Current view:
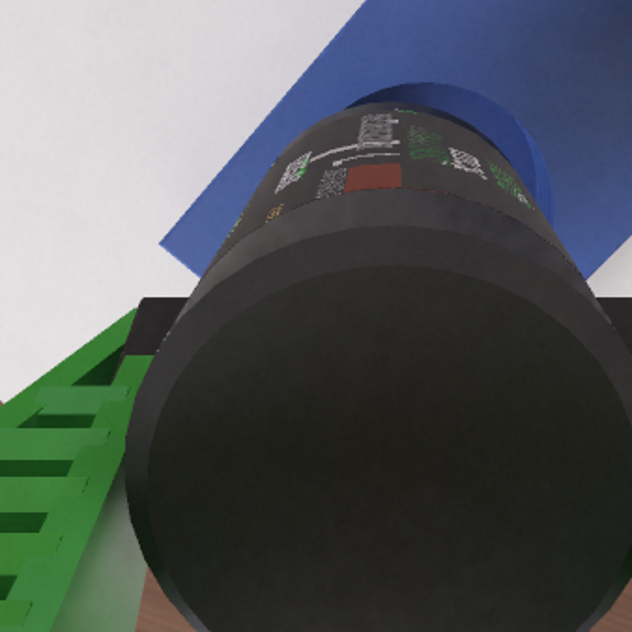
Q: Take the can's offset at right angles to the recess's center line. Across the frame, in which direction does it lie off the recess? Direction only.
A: left
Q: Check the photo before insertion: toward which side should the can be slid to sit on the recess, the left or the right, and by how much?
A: The right, 4.8 mm
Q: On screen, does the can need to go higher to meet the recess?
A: No
